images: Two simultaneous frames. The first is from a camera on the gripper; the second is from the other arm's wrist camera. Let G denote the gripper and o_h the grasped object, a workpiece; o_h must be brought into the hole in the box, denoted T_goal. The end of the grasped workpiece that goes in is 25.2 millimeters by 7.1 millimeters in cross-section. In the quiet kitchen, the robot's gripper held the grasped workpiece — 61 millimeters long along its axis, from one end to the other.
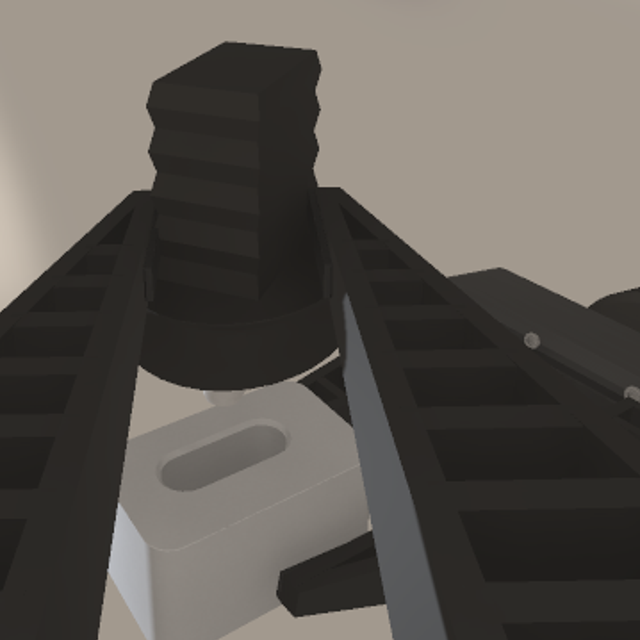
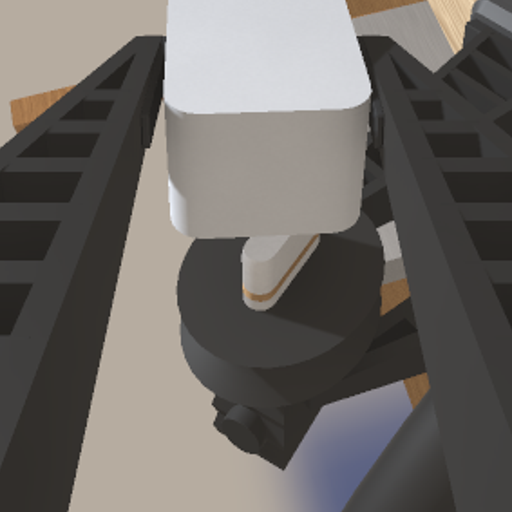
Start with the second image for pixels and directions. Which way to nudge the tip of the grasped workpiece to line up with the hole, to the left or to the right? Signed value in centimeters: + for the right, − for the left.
-0.7
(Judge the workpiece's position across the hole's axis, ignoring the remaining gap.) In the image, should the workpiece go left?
Yes
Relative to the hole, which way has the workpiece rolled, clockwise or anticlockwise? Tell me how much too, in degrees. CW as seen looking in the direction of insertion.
36 degrees anticlockwise
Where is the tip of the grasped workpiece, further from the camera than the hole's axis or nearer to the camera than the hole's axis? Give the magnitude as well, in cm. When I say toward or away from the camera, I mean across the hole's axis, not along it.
0.1 cm further
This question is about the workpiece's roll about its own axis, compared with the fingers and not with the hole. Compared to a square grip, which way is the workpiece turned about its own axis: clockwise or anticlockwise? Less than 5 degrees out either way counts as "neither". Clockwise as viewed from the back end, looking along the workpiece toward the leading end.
Clockwise
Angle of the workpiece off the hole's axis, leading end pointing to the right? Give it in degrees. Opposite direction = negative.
-1
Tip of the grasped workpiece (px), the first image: x=241, y=368
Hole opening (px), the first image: x=225, y=452
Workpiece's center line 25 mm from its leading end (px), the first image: x=240, y=252
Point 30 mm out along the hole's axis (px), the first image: x=221, y=327
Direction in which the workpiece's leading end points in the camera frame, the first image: [0.01, 0.94, 0.34]
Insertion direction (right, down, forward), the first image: [0.02, 0.95, 0.32]
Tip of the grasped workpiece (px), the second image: x=282, y=221
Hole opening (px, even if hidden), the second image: x=249, y=129
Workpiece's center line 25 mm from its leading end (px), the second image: x=282, y=302
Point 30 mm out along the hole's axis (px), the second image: x=248, y=241
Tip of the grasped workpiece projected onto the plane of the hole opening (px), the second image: x=285, y=128
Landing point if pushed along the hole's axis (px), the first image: x=243, y=472
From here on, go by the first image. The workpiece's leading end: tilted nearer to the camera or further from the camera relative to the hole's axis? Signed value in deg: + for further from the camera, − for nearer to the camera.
1
